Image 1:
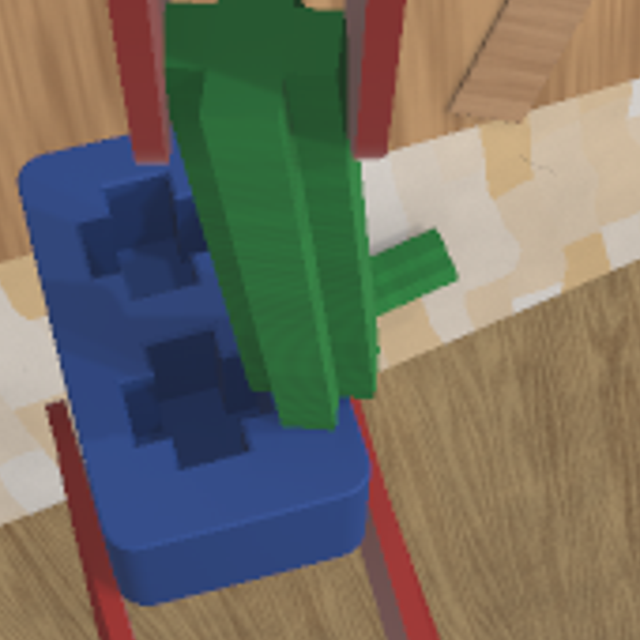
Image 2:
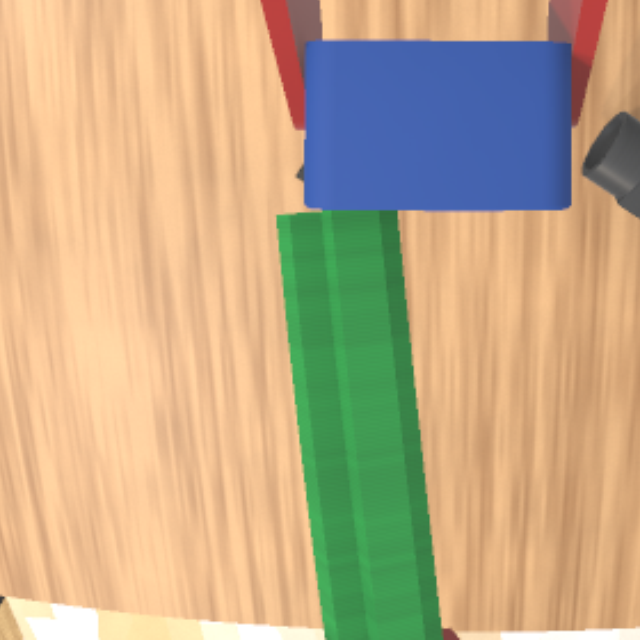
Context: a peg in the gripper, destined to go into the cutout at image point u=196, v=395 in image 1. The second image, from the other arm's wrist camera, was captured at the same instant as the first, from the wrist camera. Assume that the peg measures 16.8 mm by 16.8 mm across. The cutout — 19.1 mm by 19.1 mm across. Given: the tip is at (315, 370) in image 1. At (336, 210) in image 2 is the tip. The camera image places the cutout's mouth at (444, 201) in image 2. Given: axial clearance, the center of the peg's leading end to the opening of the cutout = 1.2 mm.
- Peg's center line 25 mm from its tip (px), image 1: (300, 296)
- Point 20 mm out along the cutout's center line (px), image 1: (188, 325)
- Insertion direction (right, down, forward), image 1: [0.01, 0.60, 0.80]
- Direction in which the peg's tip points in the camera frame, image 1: [0.09, 0.51, 0.85]
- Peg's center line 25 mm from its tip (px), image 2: (352, 374)
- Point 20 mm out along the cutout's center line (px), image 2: (444, 332)
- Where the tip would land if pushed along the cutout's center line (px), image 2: (336, 201)
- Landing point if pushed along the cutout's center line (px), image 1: (315, 374)
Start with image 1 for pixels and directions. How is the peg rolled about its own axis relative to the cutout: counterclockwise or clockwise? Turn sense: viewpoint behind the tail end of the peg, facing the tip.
Clockwise
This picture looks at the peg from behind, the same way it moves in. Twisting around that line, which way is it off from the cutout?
Clockwise.
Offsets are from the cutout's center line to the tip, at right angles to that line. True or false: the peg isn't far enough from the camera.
False
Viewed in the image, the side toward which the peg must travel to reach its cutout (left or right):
Left
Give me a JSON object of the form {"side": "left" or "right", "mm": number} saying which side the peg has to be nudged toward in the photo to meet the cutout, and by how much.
{"side": "left", "mm": 16.2}
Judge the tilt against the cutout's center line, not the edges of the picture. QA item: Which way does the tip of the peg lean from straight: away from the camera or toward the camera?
The tip leans 5° away from the camera.
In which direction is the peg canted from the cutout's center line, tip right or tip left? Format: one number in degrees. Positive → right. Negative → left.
5
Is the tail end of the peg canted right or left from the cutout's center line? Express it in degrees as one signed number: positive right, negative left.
-5
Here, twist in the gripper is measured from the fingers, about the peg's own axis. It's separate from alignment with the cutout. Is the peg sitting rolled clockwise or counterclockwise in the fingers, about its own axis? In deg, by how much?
8 degrees clockwise
